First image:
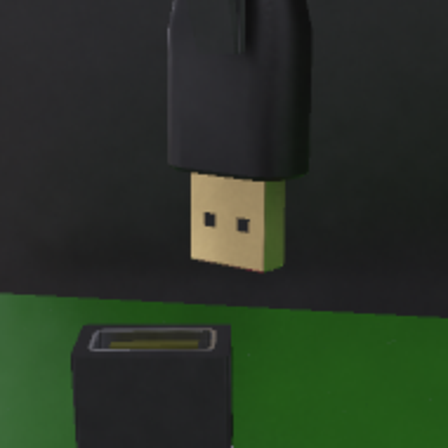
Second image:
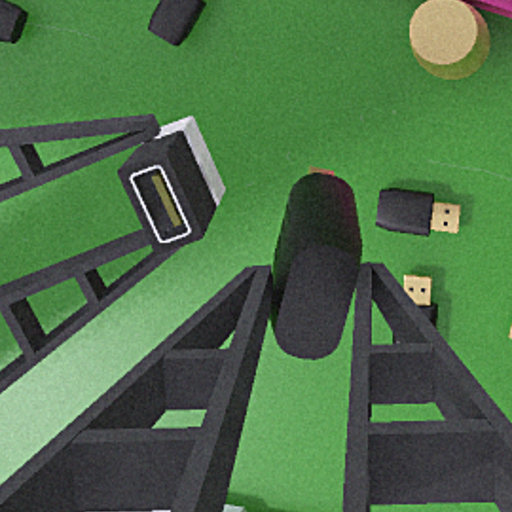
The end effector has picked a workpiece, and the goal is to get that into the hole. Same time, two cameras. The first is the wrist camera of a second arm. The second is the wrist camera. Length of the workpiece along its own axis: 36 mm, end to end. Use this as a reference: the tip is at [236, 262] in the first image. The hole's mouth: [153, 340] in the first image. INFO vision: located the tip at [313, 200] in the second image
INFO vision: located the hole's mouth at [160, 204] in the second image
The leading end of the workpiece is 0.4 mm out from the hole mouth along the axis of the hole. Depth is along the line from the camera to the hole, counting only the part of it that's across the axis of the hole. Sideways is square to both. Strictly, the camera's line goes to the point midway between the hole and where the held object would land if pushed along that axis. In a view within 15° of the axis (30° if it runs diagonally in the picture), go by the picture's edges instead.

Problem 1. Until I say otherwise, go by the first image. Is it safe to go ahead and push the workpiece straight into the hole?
No. Tilt the workpiece's tail end 4° toward the camera, pivoting on its tip. Twist it 36° counterclockwise, as seen from its tail end. Shift the workpiece 10.0 mm left and 24.0 mm toward the camera. Then guide it straight in.
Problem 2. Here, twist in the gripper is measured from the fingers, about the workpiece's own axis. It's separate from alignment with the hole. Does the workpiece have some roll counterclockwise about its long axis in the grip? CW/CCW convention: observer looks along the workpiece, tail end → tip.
No
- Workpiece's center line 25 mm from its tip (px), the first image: [238, 68]
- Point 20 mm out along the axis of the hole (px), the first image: [145, 159]
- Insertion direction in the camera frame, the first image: [0.02, 0.95, 0.30]
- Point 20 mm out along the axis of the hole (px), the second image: [127, 256]
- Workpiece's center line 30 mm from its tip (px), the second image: [315, 282]
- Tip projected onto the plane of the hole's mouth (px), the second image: [313, 199]
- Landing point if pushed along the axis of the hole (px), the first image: [236, 265]
